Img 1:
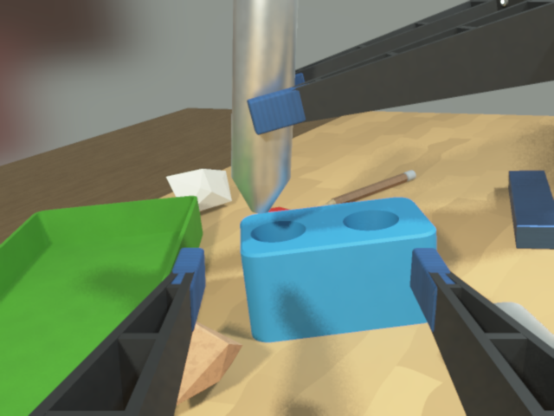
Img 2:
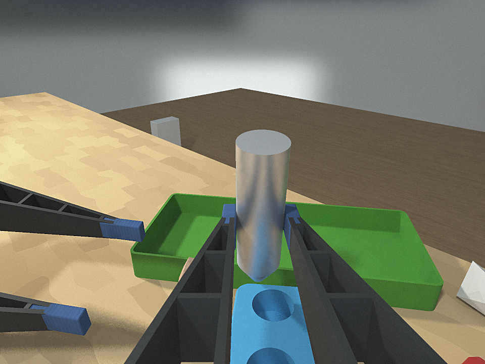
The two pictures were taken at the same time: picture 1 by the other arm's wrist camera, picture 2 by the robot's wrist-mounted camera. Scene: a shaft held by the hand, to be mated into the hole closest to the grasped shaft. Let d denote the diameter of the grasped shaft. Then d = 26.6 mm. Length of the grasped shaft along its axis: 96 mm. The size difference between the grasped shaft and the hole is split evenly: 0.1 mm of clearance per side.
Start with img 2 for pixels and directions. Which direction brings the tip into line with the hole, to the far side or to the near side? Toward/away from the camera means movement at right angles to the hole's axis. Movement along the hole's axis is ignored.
near side

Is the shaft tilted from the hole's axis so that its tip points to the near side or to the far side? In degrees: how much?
far side, 8.1 degrees

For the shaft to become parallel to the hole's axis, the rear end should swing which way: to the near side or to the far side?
far side
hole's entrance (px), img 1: (278, 231)
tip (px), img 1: (260, 210)
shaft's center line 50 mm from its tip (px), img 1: (263, 99)
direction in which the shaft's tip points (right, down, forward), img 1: [-0.03, 0.95, 0.32]
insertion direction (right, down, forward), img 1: [0.11, 0.94, 0.34]
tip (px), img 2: (257, 276)
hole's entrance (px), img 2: (273, 304)
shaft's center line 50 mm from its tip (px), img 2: (260, 216)
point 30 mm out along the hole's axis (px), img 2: (275, 267)
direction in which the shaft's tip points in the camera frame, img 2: [0.00, 0.83, 0.56]
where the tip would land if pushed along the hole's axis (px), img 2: (257, 294)
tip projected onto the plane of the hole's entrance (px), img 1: (263, 241)
